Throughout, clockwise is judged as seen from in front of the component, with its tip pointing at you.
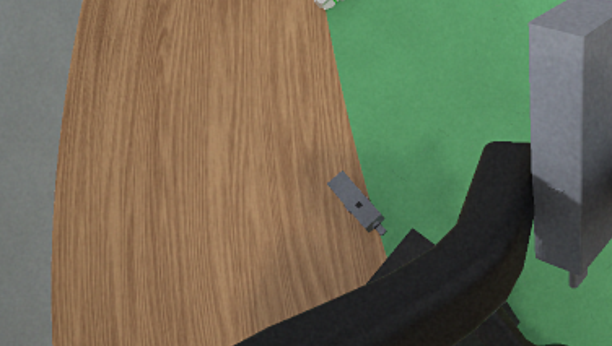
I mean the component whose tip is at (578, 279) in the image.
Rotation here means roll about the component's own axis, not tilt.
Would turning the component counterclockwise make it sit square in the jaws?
No
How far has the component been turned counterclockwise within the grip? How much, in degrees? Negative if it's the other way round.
25
